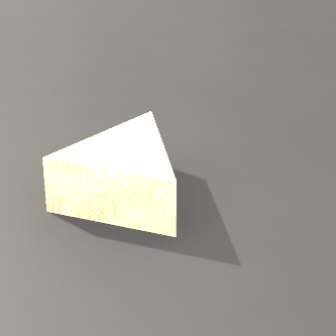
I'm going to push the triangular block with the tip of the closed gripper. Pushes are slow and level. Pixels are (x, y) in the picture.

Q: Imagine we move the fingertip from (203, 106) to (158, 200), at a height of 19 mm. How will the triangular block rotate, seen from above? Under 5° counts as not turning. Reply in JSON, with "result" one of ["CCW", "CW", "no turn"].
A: {"result": "CW"}
